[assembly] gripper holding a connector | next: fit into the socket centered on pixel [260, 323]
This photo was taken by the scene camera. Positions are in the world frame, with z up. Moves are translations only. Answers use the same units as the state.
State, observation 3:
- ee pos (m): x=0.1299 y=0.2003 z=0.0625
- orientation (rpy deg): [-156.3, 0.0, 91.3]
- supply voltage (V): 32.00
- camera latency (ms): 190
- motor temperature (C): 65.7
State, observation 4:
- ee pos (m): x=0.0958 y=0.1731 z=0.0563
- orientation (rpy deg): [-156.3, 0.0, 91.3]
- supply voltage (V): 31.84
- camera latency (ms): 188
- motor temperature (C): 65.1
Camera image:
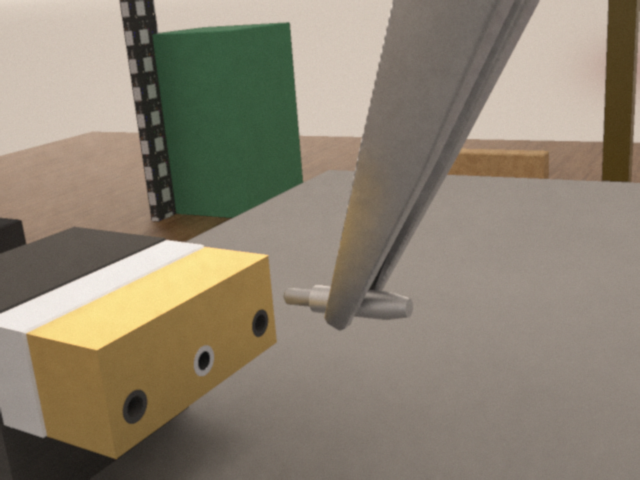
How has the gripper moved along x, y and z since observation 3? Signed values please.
x=-0.0341 y=-0.0272 z=-0.0062

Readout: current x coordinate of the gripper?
0.0958 m

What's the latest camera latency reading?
188 ms
